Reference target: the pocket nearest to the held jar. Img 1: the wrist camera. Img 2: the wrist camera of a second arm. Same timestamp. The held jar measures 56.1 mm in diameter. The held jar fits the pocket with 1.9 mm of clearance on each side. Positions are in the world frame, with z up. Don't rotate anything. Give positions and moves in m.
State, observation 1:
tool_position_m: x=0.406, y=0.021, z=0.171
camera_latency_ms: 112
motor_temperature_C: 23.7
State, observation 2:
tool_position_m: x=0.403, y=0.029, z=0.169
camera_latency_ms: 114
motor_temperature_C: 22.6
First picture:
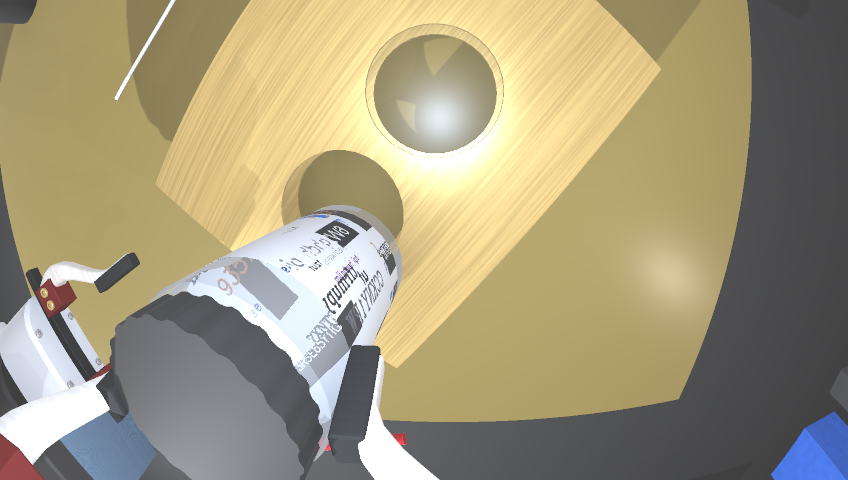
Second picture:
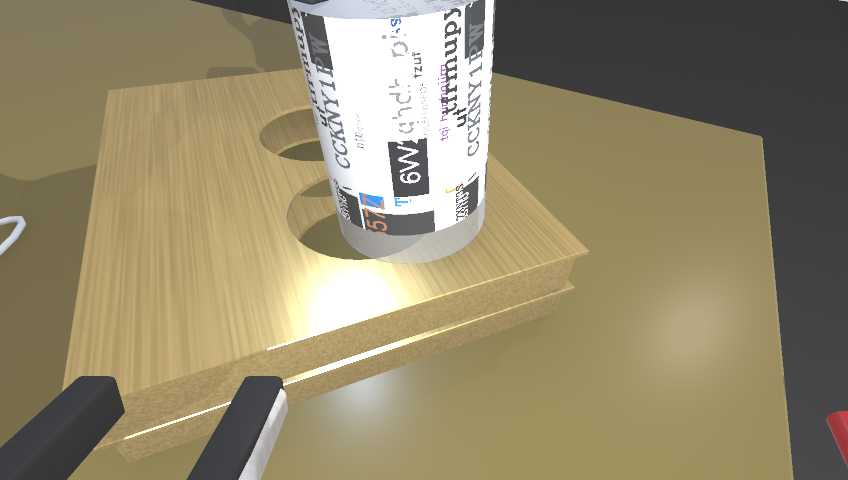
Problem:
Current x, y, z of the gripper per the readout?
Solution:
x=0.403, y=0.029, z=0.169
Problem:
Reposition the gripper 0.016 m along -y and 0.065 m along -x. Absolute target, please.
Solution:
x=0.338, y=0.013, z=0.169
